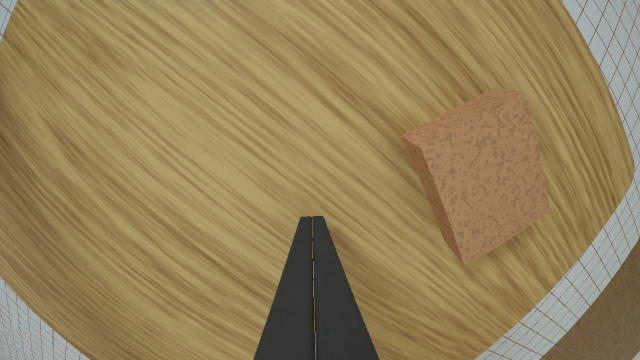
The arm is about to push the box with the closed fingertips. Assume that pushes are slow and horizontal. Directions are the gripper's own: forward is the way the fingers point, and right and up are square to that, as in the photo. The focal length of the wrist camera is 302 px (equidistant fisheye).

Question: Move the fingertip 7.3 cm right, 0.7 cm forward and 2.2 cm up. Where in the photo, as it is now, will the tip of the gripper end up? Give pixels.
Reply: (461, 177)

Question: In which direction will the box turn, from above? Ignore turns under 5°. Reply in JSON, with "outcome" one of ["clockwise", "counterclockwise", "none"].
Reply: {"outcome": "none"}
